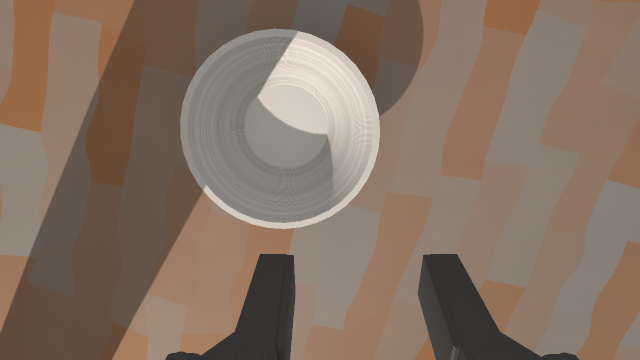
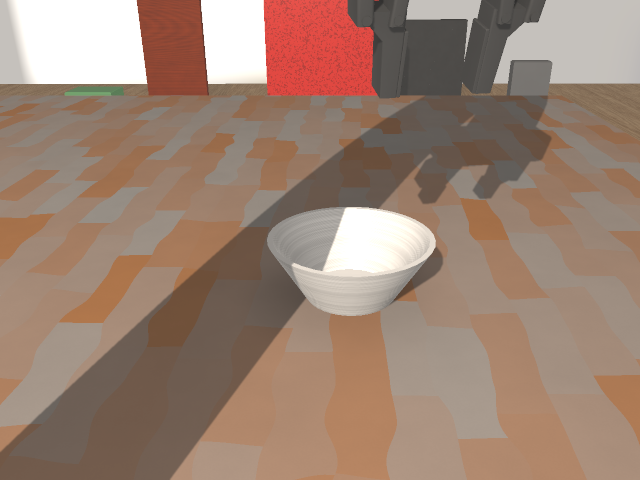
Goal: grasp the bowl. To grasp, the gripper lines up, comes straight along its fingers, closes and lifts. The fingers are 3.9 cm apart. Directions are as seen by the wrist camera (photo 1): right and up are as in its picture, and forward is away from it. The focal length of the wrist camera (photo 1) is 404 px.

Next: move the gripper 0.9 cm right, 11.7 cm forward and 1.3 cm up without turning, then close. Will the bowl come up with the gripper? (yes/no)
no

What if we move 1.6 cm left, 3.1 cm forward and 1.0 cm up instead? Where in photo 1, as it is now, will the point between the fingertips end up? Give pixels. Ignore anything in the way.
(308, 231)

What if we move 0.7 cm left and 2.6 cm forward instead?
(331, 258)

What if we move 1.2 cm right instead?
(395, 274)

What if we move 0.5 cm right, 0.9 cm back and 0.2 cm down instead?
(378, 288)
